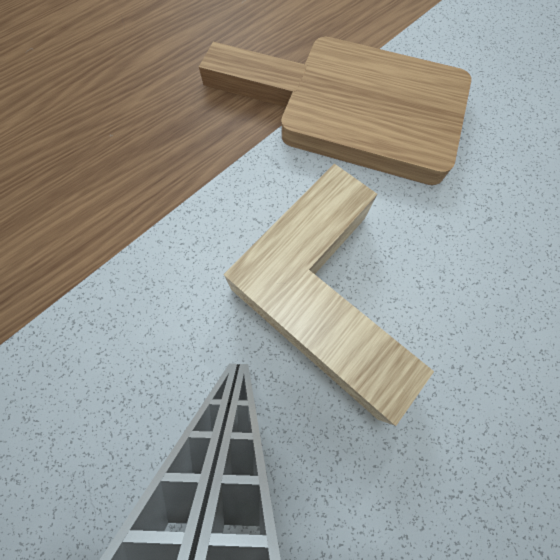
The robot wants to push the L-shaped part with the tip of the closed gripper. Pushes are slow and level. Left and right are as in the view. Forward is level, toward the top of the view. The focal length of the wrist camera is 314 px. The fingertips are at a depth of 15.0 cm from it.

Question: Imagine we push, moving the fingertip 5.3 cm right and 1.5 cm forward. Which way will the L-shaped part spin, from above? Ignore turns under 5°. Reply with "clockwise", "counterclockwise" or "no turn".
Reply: counterclockwise

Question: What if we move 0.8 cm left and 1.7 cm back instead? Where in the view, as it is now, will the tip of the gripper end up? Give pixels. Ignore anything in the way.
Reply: [220, 415]
